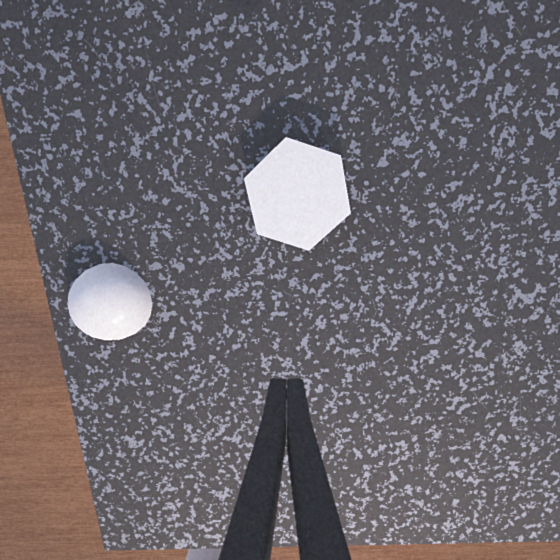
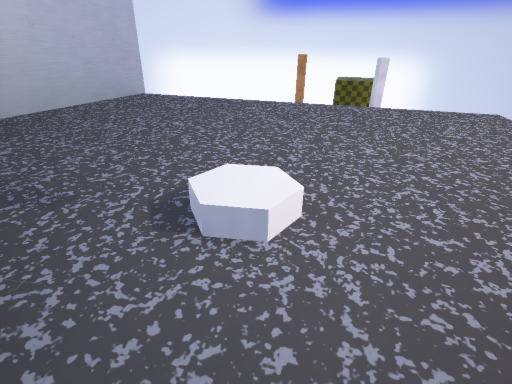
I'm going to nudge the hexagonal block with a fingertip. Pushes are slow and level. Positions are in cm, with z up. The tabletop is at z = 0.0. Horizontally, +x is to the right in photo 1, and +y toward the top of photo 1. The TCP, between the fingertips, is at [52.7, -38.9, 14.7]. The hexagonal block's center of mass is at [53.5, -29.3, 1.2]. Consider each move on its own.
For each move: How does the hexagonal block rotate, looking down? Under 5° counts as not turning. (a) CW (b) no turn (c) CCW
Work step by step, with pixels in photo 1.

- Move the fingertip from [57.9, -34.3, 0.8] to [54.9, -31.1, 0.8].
Center of mass: [297, 196]
Path: [346, 255] to [314, 218]
Looking along the push, its line passes 0.1 cm left of the center of mass.
That leaves almost no lever to turn it.
Answer: b

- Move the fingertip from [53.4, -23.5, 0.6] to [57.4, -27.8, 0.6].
Center of mass: [297, 196]
Path: [297, 122] to [344, 178]
Looking along the push, its line passes 3.9 cm left of the center of mass.
Pushing on the left turns it clockwise.
Answer: a

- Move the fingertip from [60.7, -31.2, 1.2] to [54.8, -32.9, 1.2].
Center of mass: [297, 196]
Path: [383, 219] to [312, 240]
Looking along the push, its line passes 3.9 cm left of the center of mass.
Pushing on the left turns it clockwise.
Answer: a

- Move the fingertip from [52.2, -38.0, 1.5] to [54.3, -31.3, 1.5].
Center of mass: [297, 196]
Path: [282, 298] to [307, 220]
Looking along the push, its line passes 1.4 cm right of the center of mass.
Pushing on the right turns it counterclockwise.
Answer: c

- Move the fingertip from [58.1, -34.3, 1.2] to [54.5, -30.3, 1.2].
Center of mass: [297, 196]
Path: [351, 256] to [309, 208]
Looking along the push, its line passes 0.1 cm right of the center of mass.
That leaves almost no lever to turn it.
Answer: b
